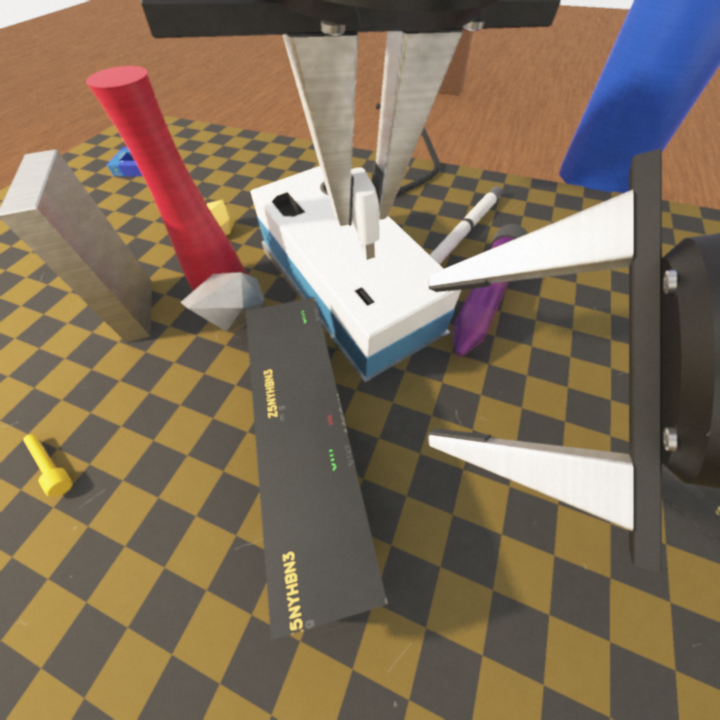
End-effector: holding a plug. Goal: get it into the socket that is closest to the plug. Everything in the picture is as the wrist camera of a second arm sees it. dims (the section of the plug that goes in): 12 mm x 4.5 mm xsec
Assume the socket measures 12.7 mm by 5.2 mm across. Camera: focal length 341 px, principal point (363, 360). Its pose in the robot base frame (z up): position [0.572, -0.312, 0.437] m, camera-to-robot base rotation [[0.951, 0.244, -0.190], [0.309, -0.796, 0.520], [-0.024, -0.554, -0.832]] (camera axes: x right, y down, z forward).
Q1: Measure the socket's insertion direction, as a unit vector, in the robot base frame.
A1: [-0.06, 0.05, -1.00]
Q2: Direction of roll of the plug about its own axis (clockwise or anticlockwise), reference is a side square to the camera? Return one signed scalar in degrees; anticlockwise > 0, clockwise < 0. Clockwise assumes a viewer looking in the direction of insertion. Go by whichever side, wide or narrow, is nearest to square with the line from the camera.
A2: 16
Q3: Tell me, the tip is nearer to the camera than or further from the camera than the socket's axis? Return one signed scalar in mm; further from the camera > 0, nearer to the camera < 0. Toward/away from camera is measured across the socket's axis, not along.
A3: 1.4
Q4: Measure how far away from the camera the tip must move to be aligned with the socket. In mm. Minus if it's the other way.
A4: -1.4
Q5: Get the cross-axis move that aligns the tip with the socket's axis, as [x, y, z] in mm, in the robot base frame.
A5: [0.1, -1.4, -0.1]
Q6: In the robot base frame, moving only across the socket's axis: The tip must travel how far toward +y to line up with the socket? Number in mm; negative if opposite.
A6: -1.4
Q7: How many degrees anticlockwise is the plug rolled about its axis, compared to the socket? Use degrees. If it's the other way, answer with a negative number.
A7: -14
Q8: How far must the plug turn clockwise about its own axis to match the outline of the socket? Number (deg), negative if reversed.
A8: -14
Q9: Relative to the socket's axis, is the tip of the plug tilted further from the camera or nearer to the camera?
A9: Further
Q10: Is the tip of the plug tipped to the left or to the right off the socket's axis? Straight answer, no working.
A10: Right
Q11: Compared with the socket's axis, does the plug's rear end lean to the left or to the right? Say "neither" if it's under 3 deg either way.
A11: Left
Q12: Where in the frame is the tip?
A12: (366, 250)
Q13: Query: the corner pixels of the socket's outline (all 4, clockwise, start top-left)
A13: (353, 290), (362, 286), (375, 302), (367, 306)
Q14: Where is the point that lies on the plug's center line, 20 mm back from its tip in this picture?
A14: (363, 212)
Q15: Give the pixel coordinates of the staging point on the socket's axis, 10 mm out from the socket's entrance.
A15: (365, 283)
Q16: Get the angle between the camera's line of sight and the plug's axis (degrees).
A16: 45
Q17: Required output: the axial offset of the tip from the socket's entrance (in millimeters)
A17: 29.5
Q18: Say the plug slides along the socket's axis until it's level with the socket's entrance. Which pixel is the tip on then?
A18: (365, 294)
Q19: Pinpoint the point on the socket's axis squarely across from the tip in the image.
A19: (366, 252)
